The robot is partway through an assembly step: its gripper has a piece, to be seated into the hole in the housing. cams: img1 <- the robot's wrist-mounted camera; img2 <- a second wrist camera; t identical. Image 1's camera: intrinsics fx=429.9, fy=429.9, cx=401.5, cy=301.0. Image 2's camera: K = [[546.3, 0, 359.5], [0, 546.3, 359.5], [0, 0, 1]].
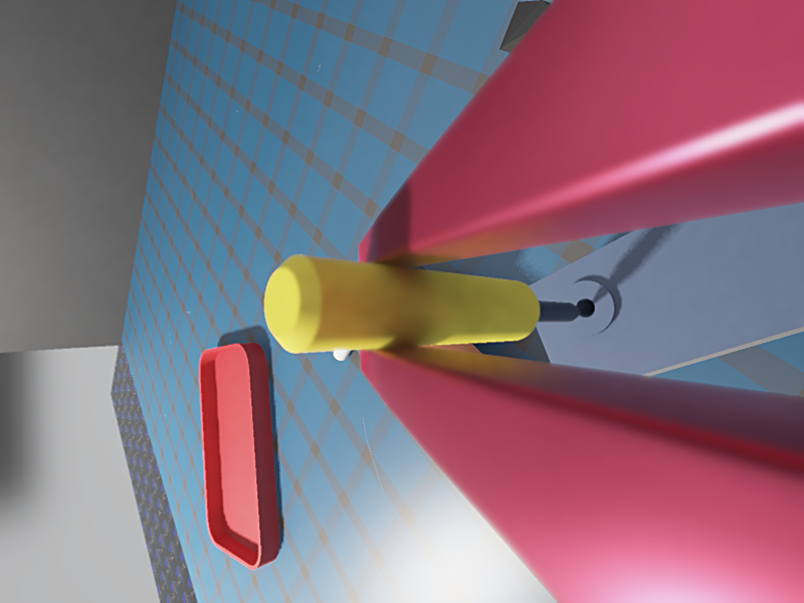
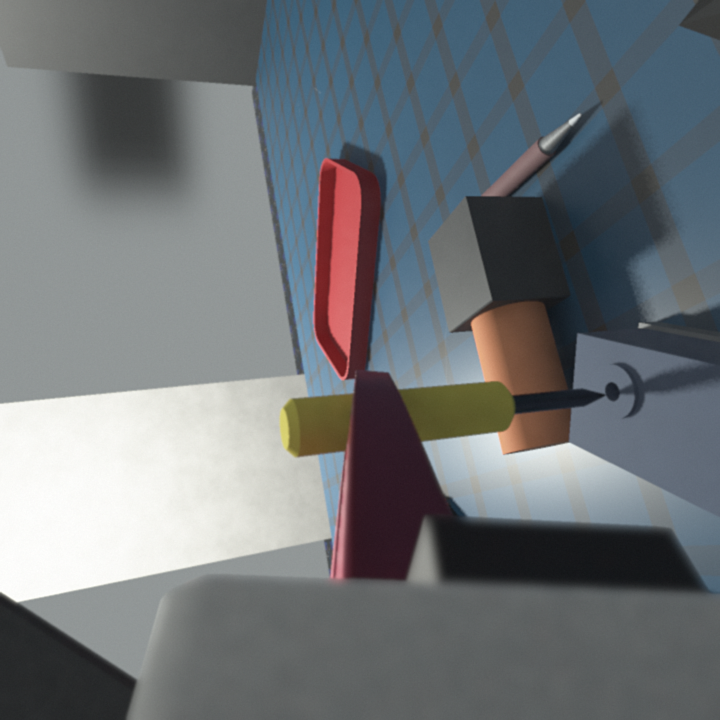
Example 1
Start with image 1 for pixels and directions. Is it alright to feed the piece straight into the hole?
No. Move the piece 1.3 mm up in the image. Then push it straight in.
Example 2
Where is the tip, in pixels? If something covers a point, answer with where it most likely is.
[581, 312]
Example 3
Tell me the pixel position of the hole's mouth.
[585, 308]
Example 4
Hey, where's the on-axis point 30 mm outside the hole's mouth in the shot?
[530, 309]
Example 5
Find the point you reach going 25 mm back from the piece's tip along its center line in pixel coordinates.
[535, 311]
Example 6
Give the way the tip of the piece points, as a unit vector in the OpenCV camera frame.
[0.72, 0.03, 0.69]
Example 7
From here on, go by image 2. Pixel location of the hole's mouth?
[612, 391]
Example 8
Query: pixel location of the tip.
[604, 395]
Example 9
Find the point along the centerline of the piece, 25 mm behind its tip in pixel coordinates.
[530, 402]
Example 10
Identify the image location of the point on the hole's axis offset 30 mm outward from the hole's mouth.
[522, 403]
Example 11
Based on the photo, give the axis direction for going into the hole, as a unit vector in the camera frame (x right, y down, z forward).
[0.94, -0.09, 0.33]
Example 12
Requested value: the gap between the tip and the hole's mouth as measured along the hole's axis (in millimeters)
1.9
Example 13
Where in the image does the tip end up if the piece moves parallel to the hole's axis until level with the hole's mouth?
[609, 394]
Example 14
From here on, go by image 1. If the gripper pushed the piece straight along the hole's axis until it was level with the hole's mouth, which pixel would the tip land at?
[584, 312]
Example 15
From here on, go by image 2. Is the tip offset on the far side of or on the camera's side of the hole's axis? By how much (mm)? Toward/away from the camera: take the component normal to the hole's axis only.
1.1 mm to the far side
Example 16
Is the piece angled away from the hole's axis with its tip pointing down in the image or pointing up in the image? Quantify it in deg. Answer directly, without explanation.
1° down
